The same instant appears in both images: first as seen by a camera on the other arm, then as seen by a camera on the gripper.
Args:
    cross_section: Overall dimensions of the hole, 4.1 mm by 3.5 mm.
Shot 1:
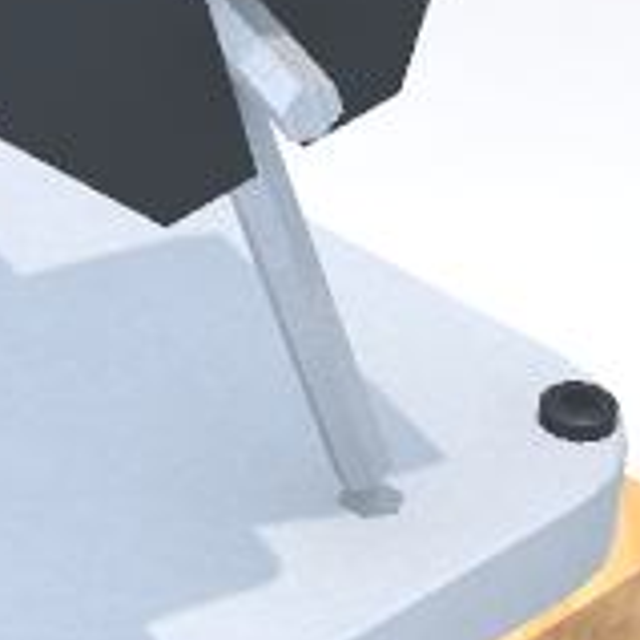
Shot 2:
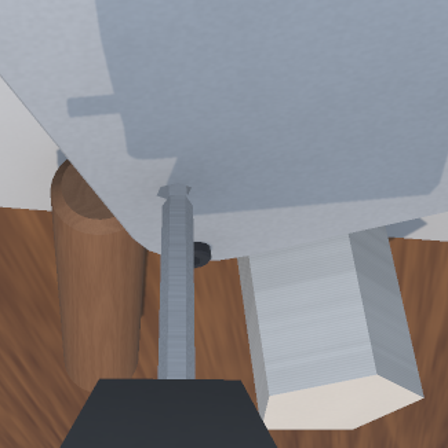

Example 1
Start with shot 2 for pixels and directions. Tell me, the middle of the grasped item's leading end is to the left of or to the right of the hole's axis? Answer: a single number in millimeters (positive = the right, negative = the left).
+0.2

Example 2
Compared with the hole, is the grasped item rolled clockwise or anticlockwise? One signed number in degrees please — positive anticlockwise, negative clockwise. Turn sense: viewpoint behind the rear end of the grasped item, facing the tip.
-19

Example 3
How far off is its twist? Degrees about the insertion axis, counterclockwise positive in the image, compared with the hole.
-19

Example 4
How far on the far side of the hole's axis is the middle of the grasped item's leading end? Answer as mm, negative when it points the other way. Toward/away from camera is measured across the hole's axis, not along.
-0.4

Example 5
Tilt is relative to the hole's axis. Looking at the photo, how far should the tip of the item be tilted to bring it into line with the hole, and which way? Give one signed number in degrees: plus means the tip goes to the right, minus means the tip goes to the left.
-4°

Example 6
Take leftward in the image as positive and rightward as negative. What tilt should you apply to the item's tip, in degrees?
4°

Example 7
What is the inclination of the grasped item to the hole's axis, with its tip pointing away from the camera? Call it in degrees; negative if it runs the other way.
+23

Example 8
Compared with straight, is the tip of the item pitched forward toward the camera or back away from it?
The tip is pitched back away from the camera.
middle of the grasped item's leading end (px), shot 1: [364, 471]
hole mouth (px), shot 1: [371, 498]
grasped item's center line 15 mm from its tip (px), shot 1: [300, 297]
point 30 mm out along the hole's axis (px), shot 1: [409, 26]
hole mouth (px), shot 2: [174, 191]
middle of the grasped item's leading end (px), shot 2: [177, 204]
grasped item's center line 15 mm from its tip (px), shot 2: [176, 302]
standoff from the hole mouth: 1.9 mm
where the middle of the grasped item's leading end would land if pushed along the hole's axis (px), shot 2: [175, 189]
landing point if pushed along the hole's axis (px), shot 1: [362, 498]

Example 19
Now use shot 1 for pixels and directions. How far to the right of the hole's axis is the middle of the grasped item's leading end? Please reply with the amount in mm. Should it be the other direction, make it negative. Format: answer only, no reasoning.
-0.5
